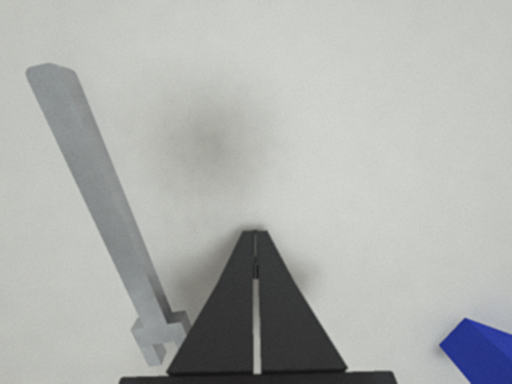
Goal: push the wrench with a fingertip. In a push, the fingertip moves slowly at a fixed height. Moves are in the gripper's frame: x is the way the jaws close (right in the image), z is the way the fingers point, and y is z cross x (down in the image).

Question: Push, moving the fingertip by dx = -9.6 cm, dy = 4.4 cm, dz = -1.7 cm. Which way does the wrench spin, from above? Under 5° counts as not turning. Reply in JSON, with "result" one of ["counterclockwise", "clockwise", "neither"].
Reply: {"result": "clockwise"}
